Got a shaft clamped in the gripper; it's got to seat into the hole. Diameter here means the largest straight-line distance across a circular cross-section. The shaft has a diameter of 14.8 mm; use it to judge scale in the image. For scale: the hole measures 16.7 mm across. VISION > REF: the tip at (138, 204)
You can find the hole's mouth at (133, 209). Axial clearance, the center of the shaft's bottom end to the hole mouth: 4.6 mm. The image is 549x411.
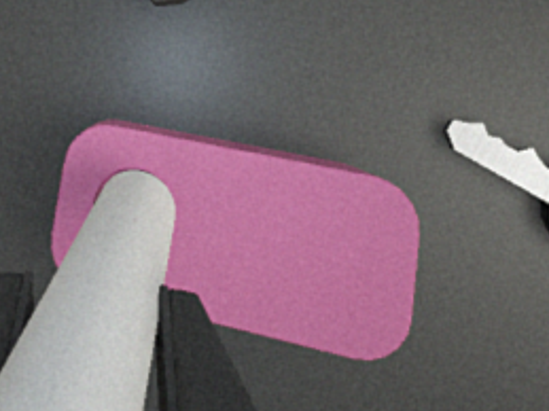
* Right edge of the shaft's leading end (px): (165, 206)
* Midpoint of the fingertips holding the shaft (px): (94, 297)
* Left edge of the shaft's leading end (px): (111, 201)
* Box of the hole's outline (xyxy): [93, 168, 174, 251]
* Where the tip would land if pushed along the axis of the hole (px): (139, 198)
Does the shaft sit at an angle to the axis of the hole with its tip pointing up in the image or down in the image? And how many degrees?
Up, 10 degrees
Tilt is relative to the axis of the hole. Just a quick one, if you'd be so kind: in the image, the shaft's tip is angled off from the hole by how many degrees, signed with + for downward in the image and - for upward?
-10°
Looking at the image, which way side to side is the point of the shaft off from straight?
Right
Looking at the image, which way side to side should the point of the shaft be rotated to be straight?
Left
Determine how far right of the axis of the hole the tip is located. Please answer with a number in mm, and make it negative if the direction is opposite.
1
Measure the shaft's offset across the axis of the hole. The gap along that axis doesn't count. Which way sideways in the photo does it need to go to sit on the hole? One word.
left
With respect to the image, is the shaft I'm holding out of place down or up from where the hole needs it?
up
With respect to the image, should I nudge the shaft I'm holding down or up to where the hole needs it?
down
